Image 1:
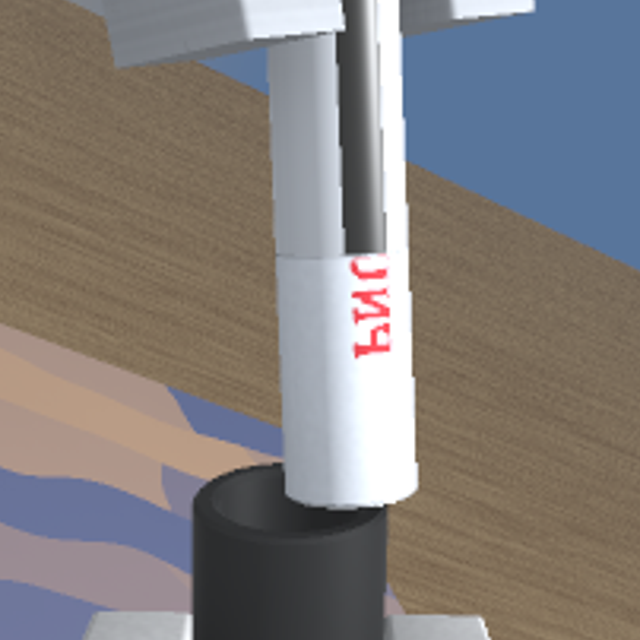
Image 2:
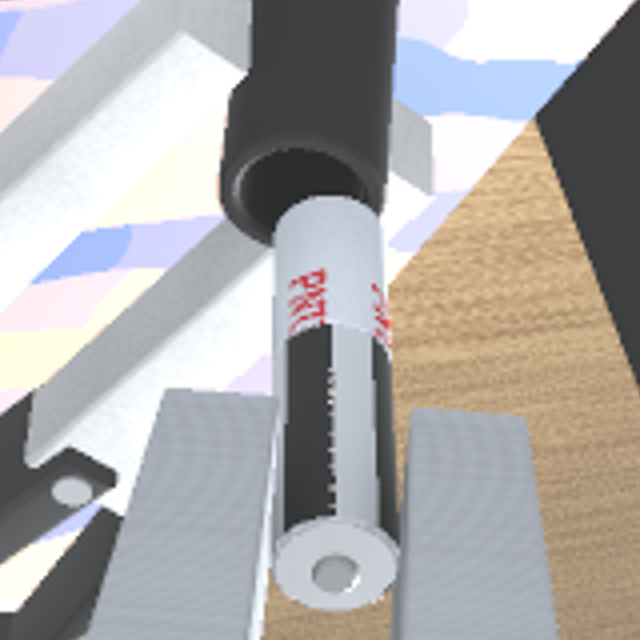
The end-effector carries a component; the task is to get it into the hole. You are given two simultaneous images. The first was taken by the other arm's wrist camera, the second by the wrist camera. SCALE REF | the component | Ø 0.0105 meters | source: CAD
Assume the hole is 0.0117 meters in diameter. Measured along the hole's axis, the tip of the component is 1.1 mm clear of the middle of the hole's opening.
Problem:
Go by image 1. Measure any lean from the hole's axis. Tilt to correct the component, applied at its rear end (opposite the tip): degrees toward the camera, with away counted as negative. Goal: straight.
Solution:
11°

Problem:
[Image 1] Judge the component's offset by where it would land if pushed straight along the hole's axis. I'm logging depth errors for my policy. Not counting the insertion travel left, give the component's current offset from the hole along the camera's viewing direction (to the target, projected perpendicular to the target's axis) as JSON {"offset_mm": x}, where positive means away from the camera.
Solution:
{"offset_mm": -1.3}

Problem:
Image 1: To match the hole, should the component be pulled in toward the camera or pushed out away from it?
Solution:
Pushed out

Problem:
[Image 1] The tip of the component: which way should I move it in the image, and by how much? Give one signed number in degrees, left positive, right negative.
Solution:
4°

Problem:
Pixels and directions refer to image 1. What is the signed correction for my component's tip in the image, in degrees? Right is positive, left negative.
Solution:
-4°

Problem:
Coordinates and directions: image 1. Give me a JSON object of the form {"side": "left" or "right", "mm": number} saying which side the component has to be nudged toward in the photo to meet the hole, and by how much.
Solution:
{"side": "left", "mm": 4.8}

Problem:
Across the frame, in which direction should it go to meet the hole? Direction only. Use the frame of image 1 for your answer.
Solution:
left
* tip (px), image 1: (351, 494)
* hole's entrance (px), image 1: (290, 498)
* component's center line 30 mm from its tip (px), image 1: (336, 118)
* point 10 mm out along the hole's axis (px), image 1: (293, 381)
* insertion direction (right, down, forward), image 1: [-0.03, 0.97, 0.23]
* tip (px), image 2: (329, 238)
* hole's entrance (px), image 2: (300, 197)
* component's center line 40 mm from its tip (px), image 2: (334, 533)
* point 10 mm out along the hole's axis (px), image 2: (292, 276)
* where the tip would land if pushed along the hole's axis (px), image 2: (330, 230)
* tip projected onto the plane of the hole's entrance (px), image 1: (350, 506)

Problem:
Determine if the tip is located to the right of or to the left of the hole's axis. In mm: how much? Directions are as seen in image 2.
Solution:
right, 3.0 mm

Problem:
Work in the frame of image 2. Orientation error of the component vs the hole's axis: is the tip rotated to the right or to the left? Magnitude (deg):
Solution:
left, 4°

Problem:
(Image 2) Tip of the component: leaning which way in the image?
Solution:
Left
